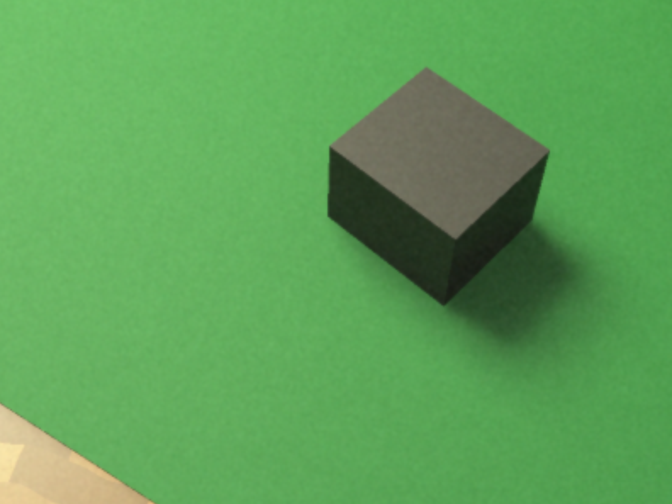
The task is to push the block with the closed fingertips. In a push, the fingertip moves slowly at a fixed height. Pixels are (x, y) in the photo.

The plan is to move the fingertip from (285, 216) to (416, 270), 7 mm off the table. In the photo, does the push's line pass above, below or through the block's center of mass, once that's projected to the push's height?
Below it

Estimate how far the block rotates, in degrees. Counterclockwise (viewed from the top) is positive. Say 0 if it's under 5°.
14
